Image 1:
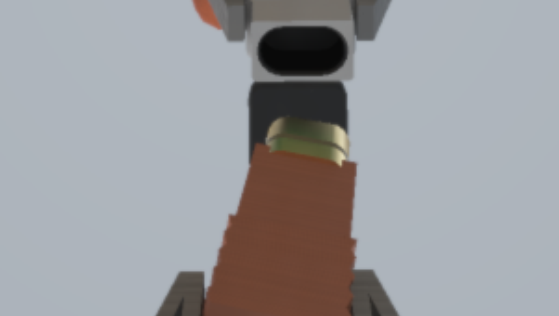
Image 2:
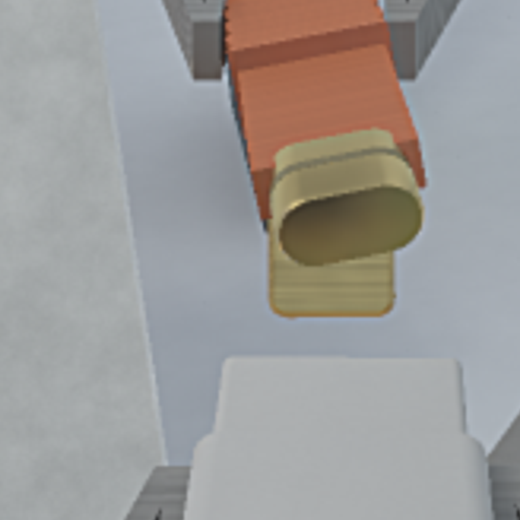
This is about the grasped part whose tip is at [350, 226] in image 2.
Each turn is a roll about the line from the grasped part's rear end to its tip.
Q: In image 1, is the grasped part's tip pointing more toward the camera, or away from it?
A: Away

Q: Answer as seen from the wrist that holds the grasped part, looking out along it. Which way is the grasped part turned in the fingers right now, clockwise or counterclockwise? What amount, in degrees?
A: 9° clockwise

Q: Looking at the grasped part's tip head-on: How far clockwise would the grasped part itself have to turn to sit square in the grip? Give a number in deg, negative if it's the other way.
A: 9
